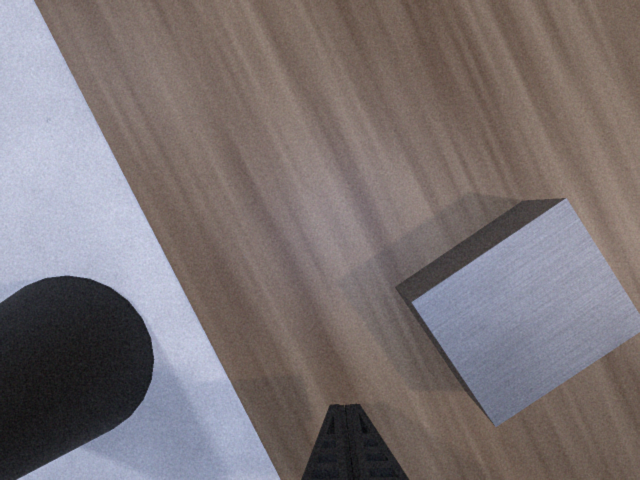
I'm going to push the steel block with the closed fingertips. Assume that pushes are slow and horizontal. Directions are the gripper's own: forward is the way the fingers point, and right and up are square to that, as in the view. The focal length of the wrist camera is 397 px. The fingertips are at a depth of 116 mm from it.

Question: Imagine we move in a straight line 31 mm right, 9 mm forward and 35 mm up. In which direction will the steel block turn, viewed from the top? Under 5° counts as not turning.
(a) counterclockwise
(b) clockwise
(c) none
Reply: b
